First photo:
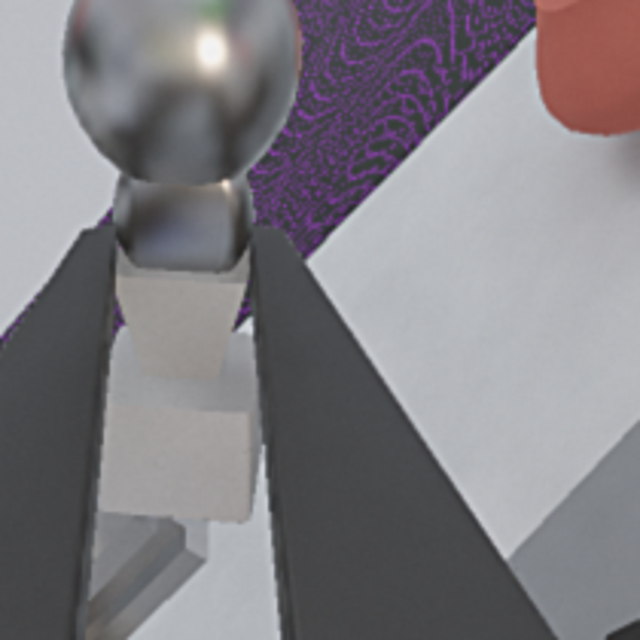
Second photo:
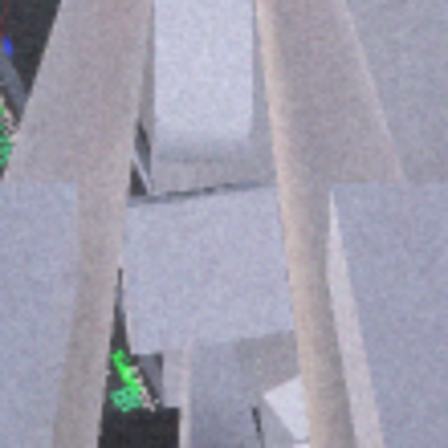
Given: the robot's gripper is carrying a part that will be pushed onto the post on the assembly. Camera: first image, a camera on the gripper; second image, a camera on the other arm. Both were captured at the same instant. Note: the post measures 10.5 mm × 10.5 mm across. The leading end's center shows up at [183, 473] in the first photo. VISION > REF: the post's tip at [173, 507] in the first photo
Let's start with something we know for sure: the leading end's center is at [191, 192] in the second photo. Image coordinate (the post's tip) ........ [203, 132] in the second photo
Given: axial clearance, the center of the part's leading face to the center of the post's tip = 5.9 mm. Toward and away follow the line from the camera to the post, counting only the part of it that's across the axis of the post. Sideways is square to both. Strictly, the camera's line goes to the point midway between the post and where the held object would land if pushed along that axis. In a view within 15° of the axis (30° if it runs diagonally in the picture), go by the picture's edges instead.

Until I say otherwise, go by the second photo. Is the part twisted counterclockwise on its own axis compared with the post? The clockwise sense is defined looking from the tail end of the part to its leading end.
No

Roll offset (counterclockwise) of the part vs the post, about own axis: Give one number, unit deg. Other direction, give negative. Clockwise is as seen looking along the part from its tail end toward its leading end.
-8

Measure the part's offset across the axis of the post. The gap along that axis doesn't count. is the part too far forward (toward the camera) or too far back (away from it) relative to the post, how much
too far forward, 3 mm

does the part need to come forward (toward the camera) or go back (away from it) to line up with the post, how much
back, 3 mm

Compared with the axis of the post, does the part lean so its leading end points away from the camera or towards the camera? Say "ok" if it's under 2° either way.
Away

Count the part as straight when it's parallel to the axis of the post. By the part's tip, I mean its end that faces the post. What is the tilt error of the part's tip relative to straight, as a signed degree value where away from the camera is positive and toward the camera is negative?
+36°

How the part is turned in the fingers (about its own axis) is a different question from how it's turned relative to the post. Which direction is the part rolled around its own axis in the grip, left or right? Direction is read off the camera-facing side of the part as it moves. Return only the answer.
Right

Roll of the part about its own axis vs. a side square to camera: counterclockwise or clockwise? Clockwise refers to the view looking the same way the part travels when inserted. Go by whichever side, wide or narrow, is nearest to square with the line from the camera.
Clockwise

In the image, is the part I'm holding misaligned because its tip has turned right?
No

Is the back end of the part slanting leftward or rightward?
It slants rightward.
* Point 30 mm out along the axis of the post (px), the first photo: [332, 344]
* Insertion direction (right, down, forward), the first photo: [-0.59, 0.71, 0.39]
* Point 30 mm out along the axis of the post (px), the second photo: [203, 342]
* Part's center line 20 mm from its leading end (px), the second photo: [213, 392]
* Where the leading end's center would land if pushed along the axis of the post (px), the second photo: [191, 148]
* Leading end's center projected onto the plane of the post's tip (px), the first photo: [153, 504]
